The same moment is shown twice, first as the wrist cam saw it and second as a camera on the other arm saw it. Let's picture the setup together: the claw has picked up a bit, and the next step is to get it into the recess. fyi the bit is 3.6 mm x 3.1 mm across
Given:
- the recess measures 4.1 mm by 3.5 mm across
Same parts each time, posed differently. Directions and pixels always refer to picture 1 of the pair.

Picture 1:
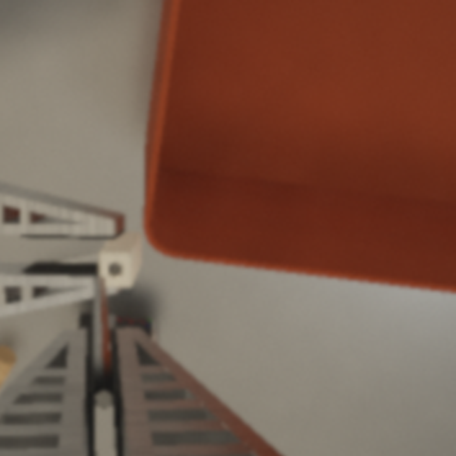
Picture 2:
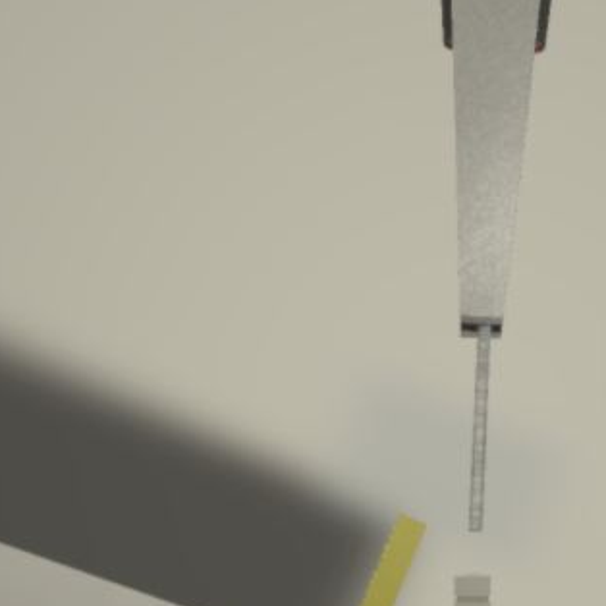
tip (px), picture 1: (99, 281)
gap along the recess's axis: 11.0 mm

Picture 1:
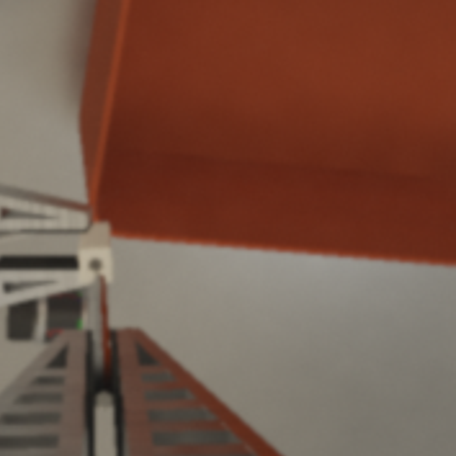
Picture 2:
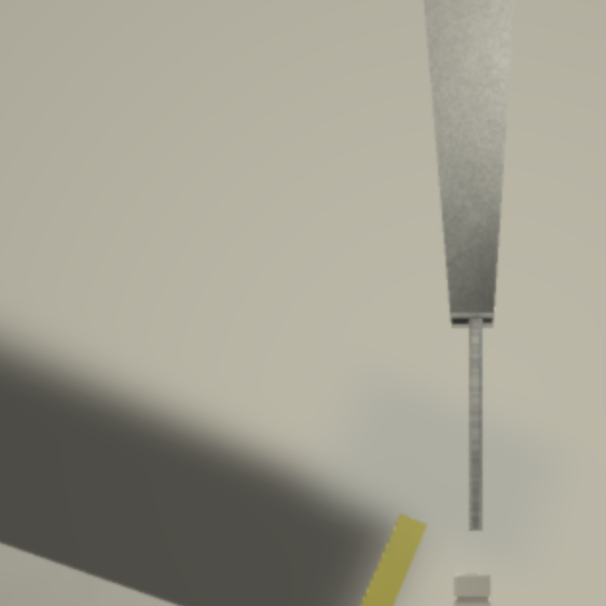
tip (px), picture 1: (99, 279)
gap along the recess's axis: 11.0 mm

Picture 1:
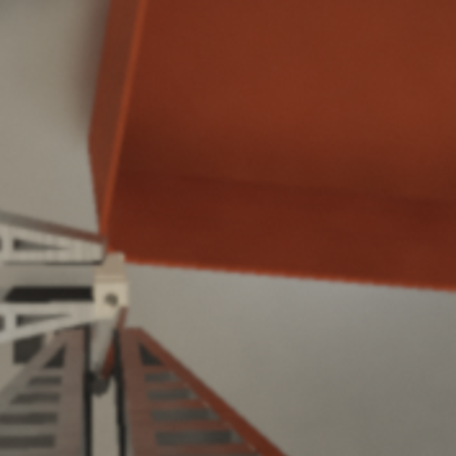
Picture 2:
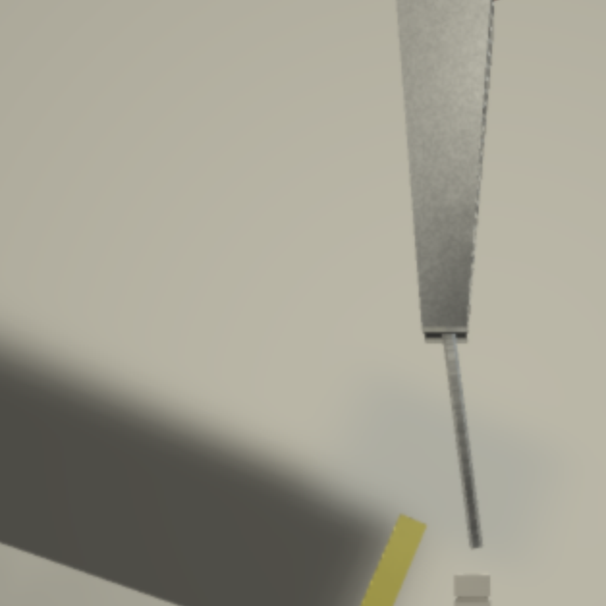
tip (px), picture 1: (122, 311)
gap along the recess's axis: 6.5 mm

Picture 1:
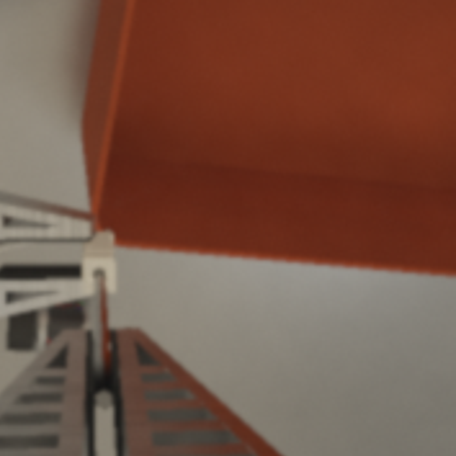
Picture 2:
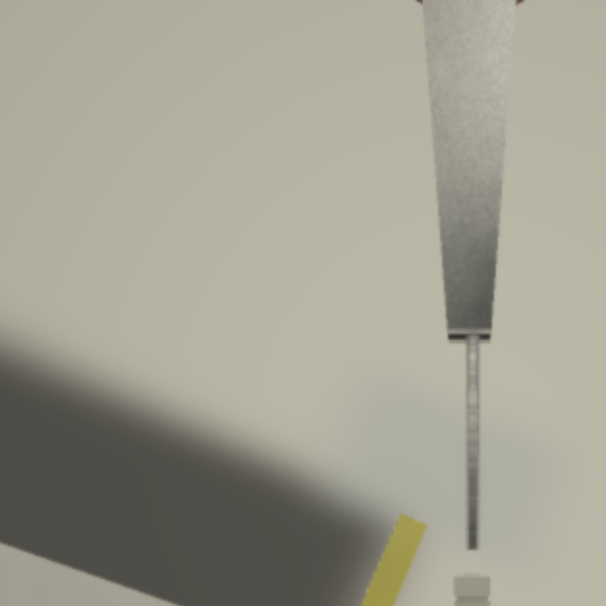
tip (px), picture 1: (99, 281)
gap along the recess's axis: 6.1 mm
